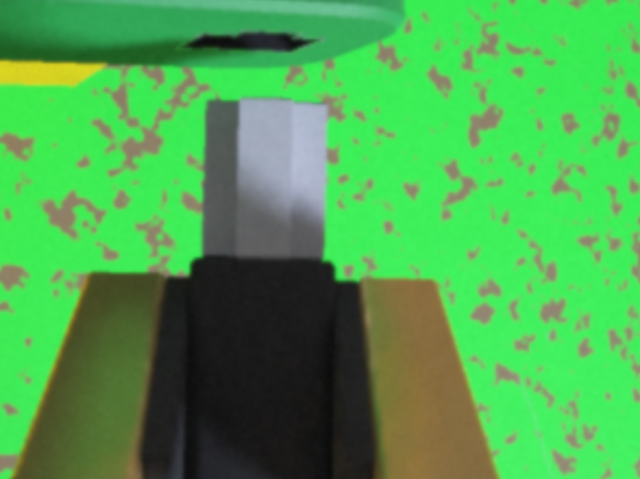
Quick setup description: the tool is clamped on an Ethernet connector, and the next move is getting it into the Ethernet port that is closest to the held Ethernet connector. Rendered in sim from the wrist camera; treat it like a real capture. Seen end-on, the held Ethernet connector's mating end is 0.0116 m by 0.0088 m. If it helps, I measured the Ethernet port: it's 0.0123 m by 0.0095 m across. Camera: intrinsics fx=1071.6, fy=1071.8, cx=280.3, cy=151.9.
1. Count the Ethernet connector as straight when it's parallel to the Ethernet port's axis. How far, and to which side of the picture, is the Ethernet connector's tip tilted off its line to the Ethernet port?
3° to the right
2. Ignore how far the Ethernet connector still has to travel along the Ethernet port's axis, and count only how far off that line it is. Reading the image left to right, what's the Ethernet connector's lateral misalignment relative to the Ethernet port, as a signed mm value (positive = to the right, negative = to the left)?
+1 mm
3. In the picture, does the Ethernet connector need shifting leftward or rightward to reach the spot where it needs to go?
It needs shifting leftward.
